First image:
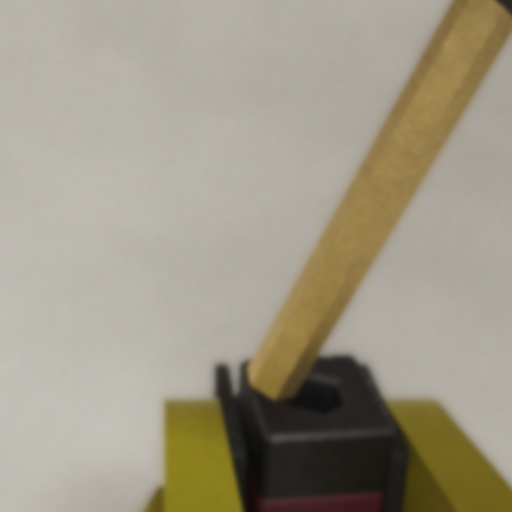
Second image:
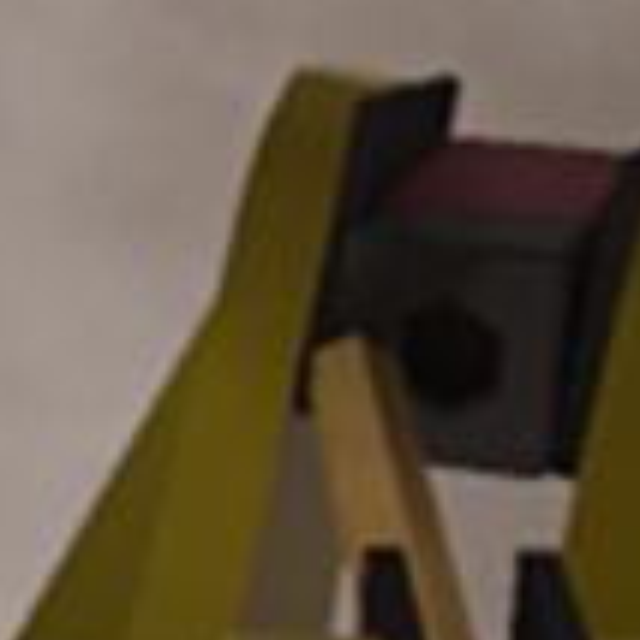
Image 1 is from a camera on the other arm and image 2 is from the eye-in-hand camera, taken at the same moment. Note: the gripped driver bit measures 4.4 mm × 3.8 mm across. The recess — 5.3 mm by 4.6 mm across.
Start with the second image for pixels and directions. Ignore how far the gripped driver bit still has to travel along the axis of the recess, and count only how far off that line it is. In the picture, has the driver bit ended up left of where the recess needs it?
Yes
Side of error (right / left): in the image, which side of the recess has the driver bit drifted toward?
Left
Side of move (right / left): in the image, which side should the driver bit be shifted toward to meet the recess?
Right
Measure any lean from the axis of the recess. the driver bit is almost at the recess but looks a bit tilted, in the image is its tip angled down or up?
its tip is angled up.
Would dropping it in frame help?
No
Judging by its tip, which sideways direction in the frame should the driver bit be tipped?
Right
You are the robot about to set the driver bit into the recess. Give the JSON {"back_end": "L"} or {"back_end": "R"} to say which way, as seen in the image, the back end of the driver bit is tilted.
{"back_end": "R"}
